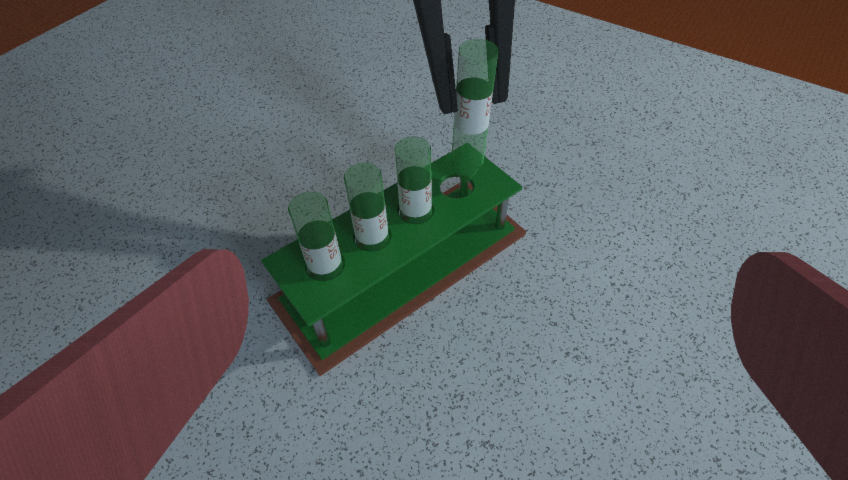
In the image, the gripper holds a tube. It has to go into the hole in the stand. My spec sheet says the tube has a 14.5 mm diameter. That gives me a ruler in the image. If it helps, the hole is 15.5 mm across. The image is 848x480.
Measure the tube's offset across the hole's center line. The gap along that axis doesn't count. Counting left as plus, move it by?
4.0 mm
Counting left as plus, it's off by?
-4.0 mm
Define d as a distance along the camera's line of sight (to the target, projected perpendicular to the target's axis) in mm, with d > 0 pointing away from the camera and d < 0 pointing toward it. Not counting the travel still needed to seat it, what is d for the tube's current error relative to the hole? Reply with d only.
1.0
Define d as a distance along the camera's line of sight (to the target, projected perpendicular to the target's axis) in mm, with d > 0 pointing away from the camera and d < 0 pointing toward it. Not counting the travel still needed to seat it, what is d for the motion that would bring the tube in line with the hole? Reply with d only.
-1.0
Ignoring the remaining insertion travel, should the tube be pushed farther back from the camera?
No.
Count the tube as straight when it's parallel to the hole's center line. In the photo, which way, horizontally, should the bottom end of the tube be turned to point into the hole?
Right
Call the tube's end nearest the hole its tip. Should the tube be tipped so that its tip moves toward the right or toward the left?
Its tip should move toward the right.
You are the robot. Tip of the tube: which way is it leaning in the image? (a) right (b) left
b
